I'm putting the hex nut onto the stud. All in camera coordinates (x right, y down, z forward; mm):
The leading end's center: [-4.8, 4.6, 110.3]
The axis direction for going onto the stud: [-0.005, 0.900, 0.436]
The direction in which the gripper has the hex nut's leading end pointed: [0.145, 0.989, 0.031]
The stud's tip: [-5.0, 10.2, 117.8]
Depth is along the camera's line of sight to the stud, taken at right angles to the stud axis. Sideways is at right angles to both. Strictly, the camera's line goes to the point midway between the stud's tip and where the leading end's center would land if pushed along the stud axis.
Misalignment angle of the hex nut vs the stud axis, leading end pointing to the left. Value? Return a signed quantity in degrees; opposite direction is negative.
-7.5

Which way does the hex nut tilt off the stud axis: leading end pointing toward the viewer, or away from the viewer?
Toward

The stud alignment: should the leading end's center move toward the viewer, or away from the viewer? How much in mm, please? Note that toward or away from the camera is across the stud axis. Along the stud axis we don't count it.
Away, 4.4 mm

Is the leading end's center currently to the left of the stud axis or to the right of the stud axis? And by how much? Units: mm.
Left, 0.1 mm
